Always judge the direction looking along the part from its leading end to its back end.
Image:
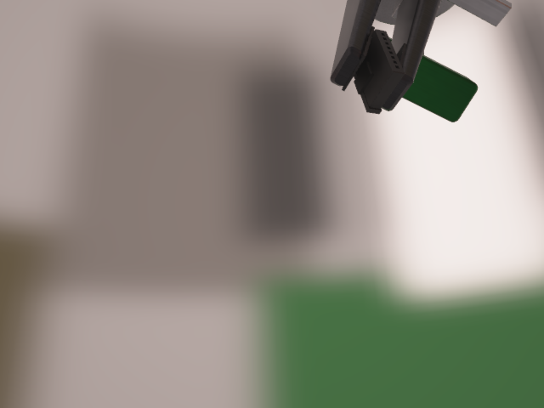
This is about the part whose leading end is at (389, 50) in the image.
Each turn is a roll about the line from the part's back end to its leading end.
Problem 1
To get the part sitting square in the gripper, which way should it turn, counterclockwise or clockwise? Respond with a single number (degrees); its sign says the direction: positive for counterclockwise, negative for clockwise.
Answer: -27
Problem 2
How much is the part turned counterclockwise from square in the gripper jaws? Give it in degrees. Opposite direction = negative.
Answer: +27
